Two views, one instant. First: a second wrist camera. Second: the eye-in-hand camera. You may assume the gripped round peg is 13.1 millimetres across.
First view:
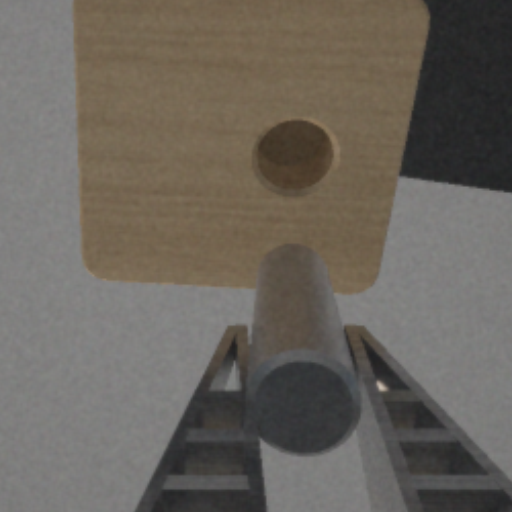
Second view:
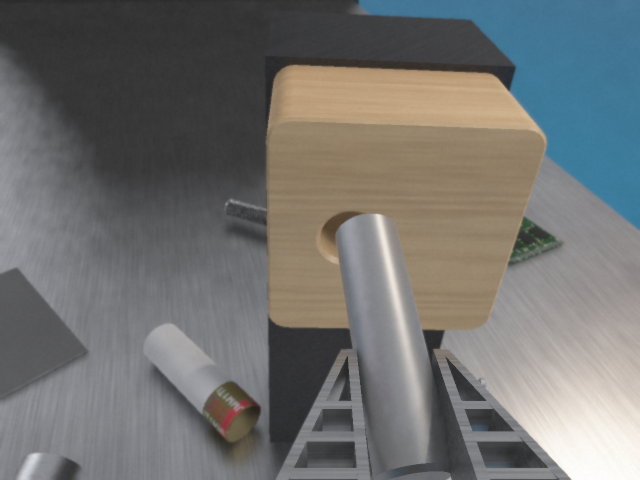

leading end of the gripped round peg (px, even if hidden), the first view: [292, 276]
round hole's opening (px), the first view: [295, 158]
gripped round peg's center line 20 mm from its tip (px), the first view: [295, 314]
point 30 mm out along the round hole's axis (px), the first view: [314, 235]
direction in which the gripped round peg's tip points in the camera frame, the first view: [0.11, -0.16, 0.98]
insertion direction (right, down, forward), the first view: [0.03, -0.45, 0.89]
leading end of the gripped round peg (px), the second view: [365, 230]
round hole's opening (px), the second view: [349, 239]
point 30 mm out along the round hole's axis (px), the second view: [360, 323]
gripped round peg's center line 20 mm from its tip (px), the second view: [382, 313]
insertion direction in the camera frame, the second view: [-0.03, -0.59, 0.80]
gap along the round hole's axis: 18 mm
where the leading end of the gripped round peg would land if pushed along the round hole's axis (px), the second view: [358, 185]
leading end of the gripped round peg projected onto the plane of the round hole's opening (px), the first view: [284, 227]
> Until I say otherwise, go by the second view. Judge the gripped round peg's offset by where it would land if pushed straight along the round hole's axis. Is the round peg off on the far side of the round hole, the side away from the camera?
No
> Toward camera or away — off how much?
15 mm toward the camera.
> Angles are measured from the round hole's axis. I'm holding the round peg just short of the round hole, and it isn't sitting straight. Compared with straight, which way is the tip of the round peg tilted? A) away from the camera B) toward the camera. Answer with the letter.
B
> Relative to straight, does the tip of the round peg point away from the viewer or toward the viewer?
toward
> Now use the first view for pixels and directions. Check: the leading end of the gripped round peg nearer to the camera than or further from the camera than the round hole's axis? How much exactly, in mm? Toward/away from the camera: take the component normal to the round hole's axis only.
15 mm further
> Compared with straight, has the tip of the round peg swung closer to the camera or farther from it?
farther
